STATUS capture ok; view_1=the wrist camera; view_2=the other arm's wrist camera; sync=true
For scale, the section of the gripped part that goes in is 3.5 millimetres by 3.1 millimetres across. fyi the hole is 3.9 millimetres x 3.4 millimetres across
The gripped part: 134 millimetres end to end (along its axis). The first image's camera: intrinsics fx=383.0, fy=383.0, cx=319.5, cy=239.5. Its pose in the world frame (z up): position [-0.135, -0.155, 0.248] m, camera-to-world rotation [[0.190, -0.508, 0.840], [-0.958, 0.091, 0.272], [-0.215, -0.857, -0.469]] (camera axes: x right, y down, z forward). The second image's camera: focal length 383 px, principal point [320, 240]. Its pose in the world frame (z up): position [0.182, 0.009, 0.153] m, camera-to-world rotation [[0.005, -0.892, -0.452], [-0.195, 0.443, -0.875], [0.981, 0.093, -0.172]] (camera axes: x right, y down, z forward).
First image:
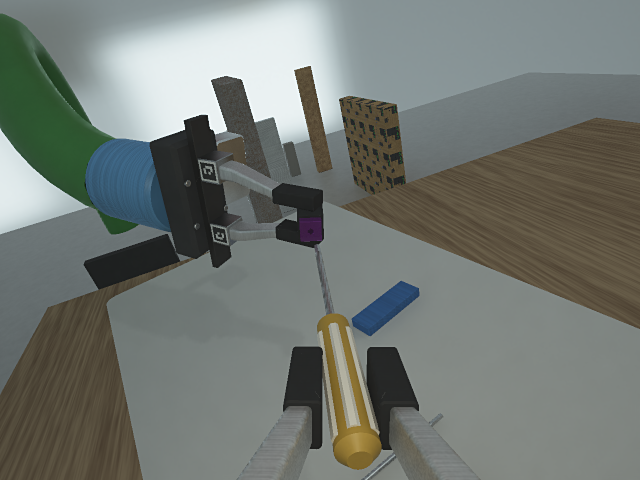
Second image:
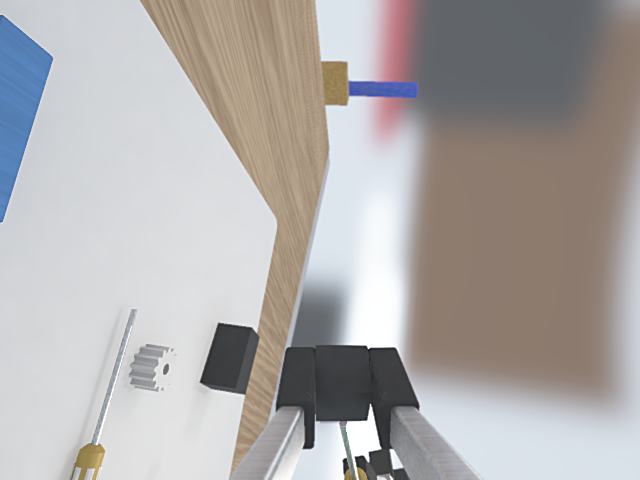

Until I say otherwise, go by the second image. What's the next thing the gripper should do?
Swing the gripped part's tail end 7° left and 4° to the near side, pivoting on its leading end. Move the gripped part 1.6 mm left and 3.4 mm to the near side. Then slide it straight in.
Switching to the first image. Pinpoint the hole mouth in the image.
[310, 231]
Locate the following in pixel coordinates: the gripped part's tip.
[316, 246]
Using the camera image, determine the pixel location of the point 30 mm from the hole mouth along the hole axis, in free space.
[311, 258]
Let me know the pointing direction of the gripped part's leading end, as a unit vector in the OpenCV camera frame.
[-0.09, -0.39, 0.92]
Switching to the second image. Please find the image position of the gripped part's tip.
[343, 422]
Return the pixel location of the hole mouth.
[340, 404]
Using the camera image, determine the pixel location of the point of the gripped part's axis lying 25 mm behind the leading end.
[347, 445]
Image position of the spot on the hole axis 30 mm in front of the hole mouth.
[337, 440]
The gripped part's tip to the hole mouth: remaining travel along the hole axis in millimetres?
21.3 mm
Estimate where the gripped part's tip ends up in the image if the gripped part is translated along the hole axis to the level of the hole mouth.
[345, 396]
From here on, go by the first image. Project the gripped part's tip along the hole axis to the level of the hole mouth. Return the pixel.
[315, 228]
